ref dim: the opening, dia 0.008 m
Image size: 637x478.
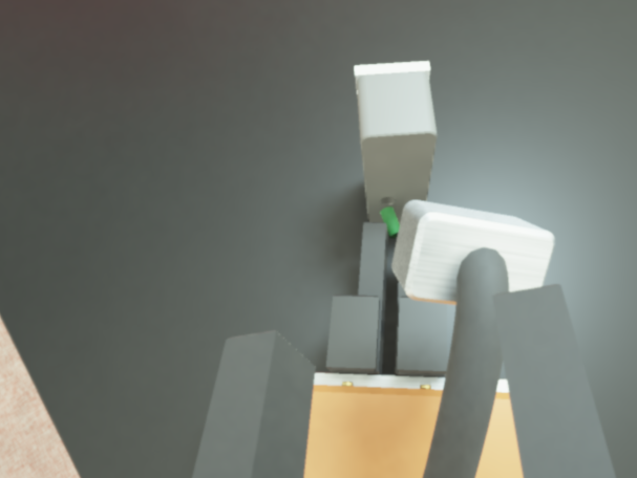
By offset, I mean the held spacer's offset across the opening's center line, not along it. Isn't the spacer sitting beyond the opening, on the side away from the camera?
Yes

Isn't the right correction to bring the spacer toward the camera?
Yes

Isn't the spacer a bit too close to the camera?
No

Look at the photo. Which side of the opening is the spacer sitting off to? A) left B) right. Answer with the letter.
A

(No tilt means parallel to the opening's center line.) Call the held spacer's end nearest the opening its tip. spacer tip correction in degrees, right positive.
14

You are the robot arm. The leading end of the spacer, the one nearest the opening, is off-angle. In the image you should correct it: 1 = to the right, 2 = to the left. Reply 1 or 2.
1
